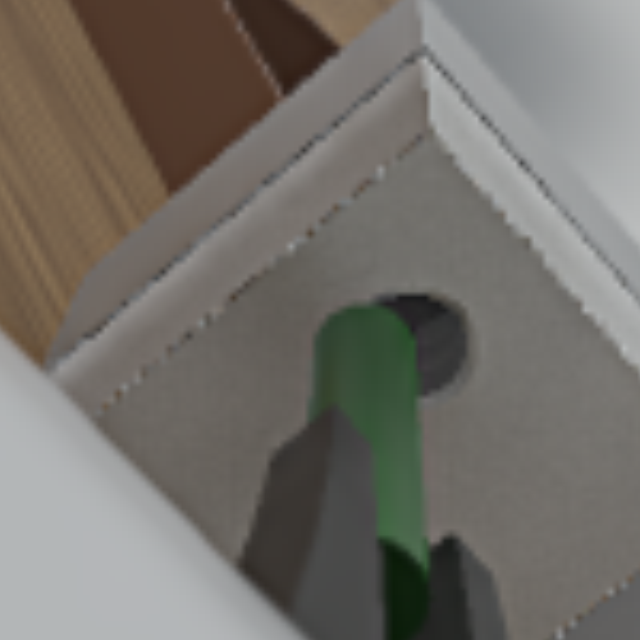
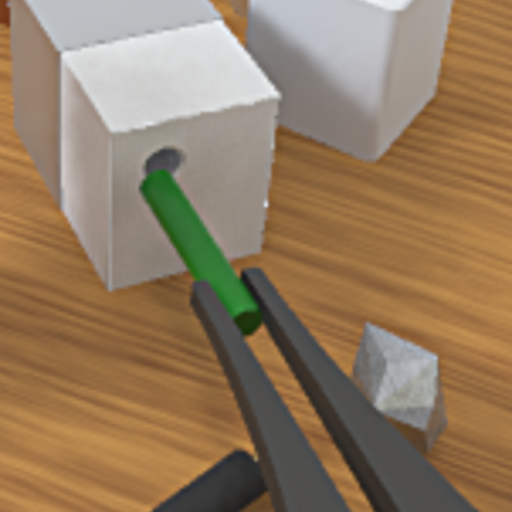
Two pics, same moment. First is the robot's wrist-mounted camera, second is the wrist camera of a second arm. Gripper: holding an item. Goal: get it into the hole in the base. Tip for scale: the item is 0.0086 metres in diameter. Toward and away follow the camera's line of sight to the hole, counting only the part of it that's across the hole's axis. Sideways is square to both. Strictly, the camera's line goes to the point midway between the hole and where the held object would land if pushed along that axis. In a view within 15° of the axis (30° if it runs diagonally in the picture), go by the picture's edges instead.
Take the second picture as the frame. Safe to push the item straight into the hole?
No. Move the item 3.9 mm right and 1.0 mm closer to the camera. Then push it straight in.
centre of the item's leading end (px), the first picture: [364, 353]
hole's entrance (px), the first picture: [412, 349]
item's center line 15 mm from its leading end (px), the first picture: [363, 414]
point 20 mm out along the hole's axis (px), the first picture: [416, 431]
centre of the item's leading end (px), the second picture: [156, 184]
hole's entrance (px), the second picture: [164, 165]
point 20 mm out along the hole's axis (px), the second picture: [199, 219]
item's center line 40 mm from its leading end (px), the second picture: [228, 298]
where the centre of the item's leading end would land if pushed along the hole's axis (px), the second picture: [151, 177]
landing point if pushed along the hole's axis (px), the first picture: [364, 343]
